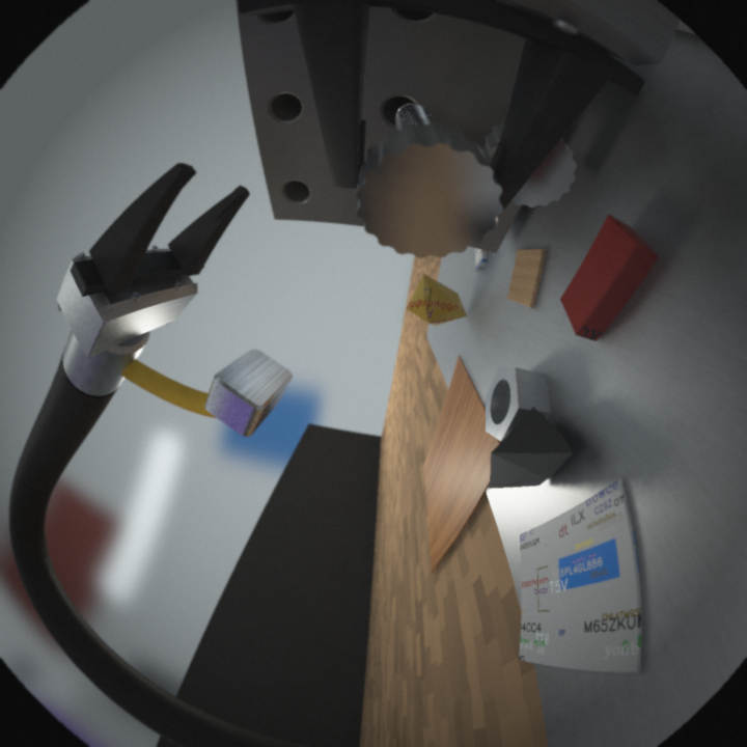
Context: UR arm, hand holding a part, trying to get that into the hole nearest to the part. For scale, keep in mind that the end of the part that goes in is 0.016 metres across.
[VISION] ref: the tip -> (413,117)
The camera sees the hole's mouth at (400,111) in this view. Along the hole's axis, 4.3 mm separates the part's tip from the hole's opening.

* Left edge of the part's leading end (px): (397,114)
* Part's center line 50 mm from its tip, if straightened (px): (405,158)
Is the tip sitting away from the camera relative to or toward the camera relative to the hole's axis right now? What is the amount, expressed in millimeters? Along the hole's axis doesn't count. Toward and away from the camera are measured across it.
0.0 mm
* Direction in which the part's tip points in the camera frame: [0.04, -0.93, 0.37]
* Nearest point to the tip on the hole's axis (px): (399,114)
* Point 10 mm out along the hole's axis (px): (398,117)
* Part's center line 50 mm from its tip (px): (422,160)
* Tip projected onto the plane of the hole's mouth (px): (413,115)
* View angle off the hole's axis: 17°
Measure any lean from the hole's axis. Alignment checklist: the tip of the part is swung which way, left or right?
left
